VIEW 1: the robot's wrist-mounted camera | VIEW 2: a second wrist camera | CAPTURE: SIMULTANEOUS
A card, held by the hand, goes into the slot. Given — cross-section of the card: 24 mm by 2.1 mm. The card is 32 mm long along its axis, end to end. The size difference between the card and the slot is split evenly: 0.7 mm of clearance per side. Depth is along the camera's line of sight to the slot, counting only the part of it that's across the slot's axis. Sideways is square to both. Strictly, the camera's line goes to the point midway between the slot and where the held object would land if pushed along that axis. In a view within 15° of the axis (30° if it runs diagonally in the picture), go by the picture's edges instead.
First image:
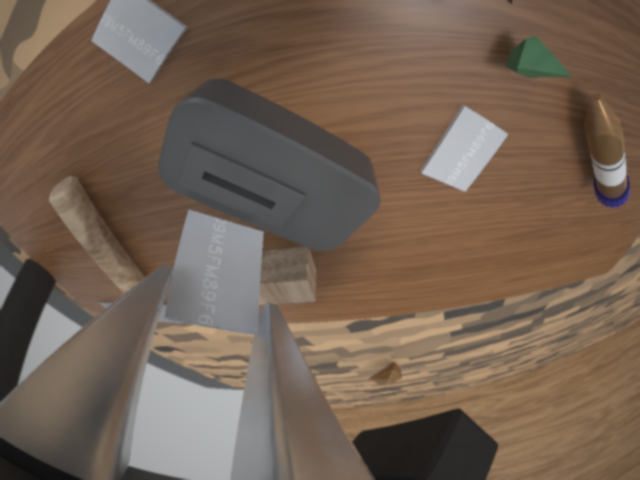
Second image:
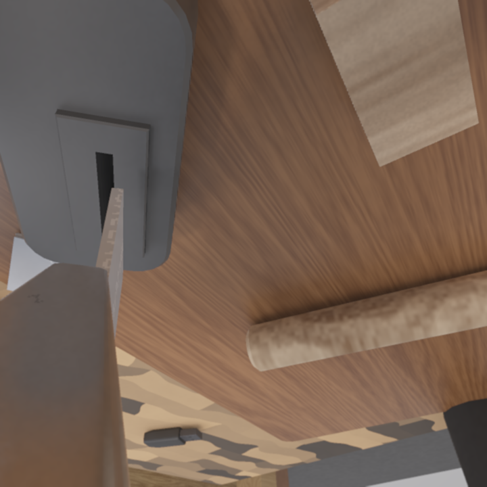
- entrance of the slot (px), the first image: [238, 190]
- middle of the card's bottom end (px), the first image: [225, 222]
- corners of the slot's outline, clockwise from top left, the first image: [204, 170], [276, 202], [272, 209], [201, 178]
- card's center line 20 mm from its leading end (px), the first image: [216, 283]
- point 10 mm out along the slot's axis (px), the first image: [231, 212]
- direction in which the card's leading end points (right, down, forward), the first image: [-0.05, -0.83, 0.55]
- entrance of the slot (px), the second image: [106, 199]
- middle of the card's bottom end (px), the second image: [118, 235]
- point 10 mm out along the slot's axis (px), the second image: [97, 230]
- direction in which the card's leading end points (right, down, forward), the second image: [-0.14, -0.65, 0.75]
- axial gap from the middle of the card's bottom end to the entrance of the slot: 10.6 mm
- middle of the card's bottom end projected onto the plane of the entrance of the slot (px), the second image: [126, 202]
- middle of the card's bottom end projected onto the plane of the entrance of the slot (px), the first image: [234, 199]
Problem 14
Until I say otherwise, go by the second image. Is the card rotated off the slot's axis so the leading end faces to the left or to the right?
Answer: left
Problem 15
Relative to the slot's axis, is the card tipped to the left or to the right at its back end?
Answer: right
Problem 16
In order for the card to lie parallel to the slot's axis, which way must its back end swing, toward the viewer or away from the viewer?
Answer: away
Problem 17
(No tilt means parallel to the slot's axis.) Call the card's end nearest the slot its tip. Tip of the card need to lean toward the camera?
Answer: Yes
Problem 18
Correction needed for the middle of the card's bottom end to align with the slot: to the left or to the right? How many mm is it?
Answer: left, 4.3 mm
